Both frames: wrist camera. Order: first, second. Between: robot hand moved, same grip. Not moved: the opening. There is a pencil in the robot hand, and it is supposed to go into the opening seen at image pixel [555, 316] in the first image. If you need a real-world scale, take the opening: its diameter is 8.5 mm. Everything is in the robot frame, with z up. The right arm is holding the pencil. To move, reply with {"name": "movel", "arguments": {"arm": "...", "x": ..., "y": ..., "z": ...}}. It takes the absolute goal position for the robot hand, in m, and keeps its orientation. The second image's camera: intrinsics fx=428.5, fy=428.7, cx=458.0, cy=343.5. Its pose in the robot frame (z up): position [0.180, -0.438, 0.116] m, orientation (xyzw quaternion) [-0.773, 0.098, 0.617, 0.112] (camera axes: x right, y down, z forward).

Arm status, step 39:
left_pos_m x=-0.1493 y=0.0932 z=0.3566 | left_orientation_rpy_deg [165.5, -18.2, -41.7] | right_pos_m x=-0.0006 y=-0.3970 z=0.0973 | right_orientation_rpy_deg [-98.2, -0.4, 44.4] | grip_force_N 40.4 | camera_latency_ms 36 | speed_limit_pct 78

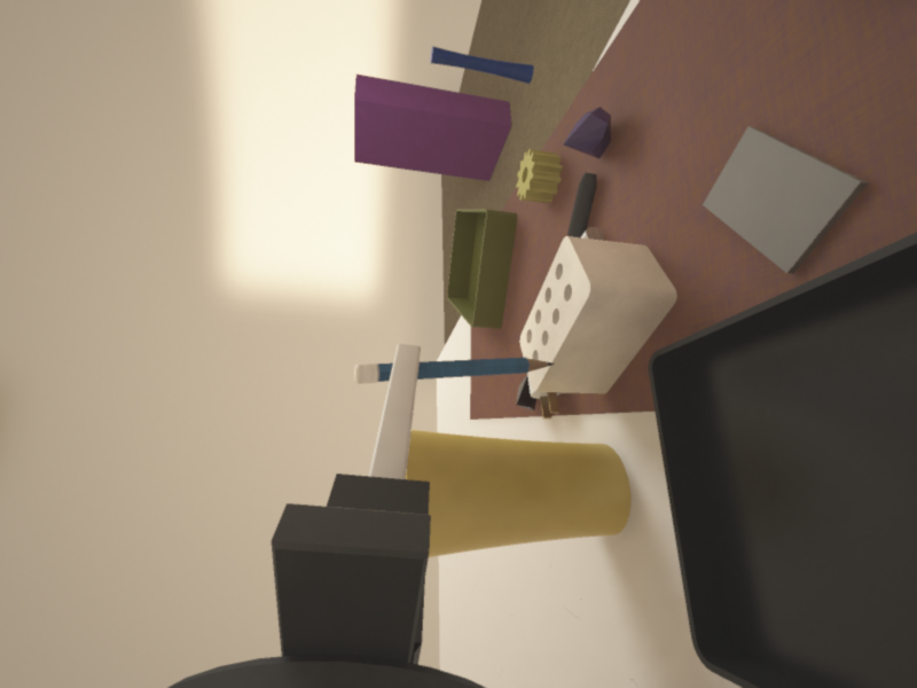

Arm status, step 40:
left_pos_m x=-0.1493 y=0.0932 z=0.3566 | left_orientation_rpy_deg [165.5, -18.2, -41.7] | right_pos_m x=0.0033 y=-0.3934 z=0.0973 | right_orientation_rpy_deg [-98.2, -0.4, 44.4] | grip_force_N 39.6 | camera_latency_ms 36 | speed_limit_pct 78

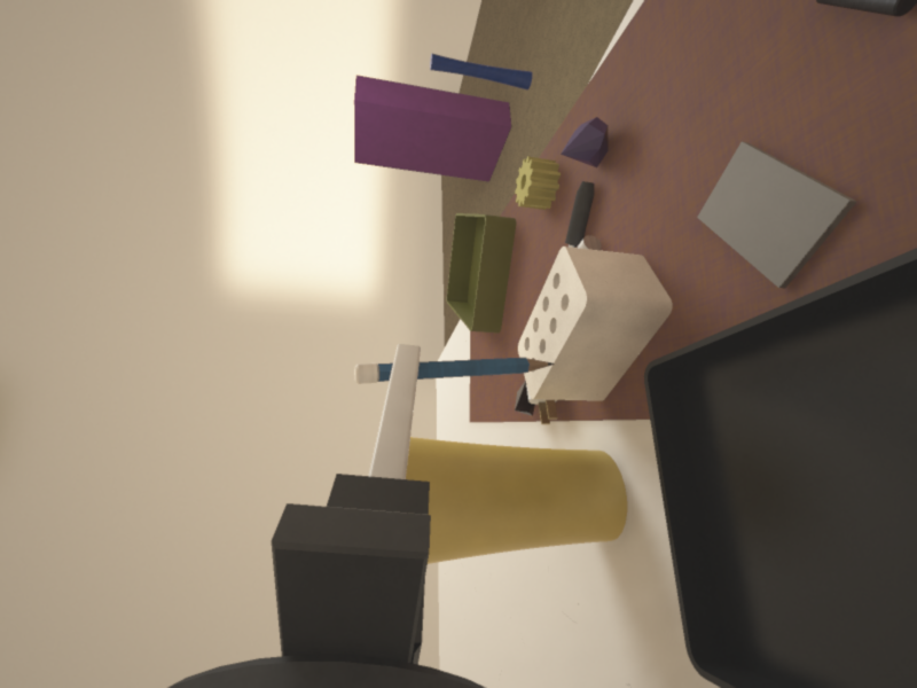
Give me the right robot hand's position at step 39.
x=-0.0006 y=-0.3970 z=0.0973
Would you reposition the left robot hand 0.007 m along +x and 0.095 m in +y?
{"name": "movel", "arguments": {"arm": "left", "x": -0.1423, "y": 0.1882, "z": 0.3566}}
